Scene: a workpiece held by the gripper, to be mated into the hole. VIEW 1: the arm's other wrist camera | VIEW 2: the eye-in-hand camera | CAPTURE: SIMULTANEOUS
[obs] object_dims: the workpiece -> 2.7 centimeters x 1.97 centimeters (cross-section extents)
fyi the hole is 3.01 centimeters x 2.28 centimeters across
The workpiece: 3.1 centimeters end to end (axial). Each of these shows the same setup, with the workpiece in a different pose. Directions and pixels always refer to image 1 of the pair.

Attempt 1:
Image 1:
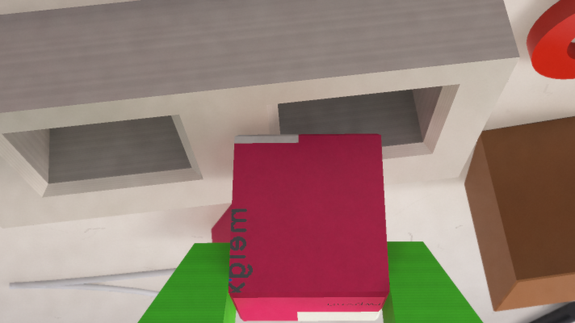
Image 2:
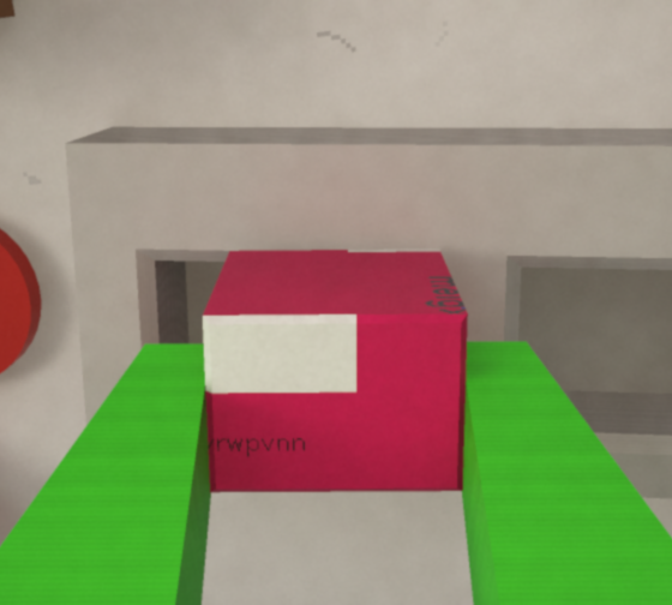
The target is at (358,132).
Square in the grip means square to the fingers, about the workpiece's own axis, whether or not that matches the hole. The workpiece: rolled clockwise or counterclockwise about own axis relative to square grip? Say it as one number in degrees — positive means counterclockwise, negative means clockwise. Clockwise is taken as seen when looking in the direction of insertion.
0
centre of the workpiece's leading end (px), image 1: (307,156)
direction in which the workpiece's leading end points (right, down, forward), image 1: [0.00, -0.93, 0.37]

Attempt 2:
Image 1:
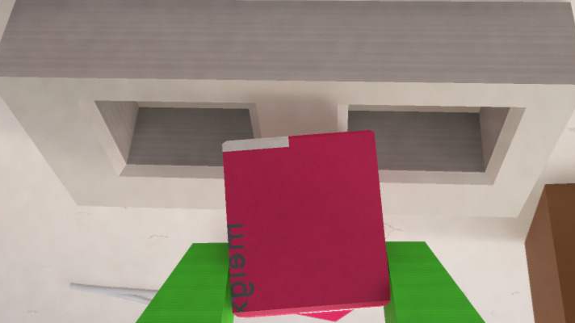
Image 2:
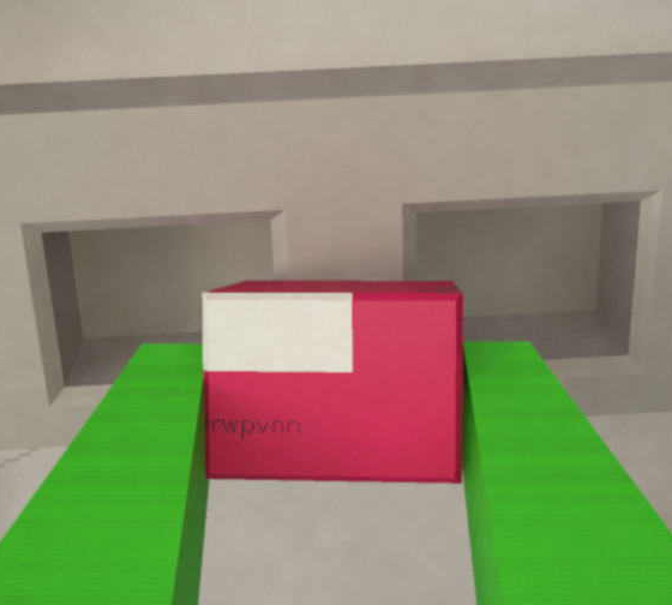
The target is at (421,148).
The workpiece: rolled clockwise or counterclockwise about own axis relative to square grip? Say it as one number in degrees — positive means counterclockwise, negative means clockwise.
0
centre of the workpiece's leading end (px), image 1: (298,149)
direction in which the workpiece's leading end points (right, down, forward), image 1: [-0.08, -0.98, 0.16]

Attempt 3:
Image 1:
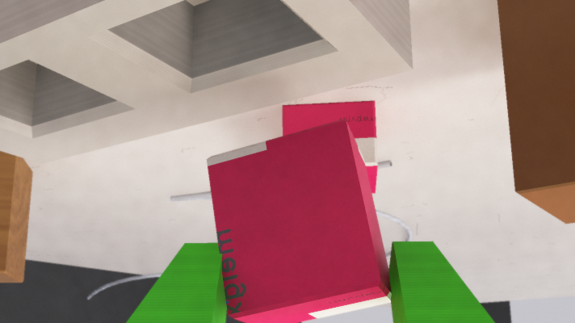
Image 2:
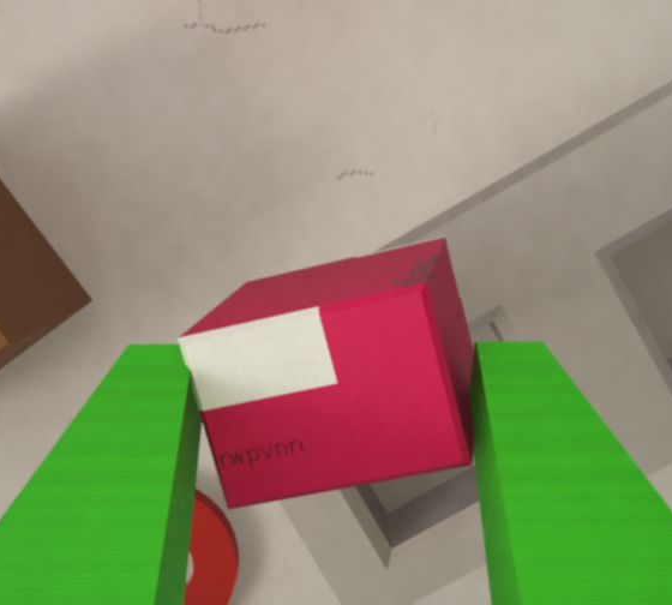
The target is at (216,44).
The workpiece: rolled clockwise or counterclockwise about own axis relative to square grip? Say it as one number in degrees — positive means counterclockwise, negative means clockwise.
14
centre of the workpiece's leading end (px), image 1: (288,155)
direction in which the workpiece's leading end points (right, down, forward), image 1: [-0.17, -0.93, 0.31]

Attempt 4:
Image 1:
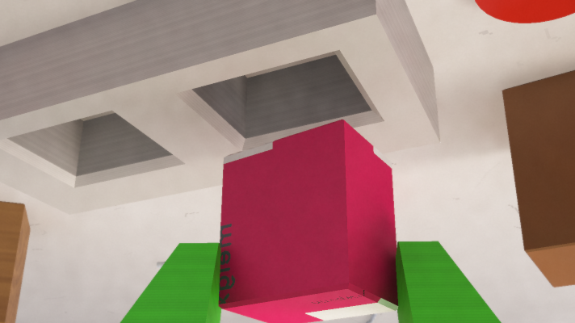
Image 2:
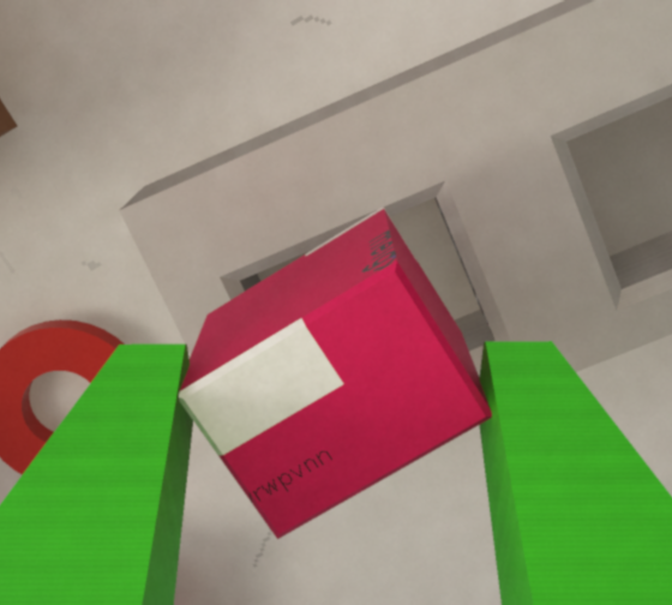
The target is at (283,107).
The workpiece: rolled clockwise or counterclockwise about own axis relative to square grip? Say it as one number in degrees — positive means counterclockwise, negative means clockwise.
32
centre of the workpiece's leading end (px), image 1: (308,156)
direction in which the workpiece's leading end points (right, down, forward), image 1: [0.00, -0.93, 0.37]
